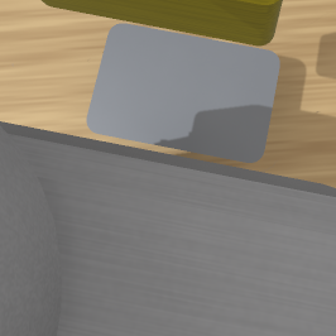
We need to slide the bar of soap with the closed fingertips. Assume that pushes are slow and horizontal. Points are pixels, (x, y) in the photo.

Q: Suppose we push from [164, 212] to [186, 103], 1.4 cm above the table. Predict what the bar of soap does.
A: It slides along with almost no turn.
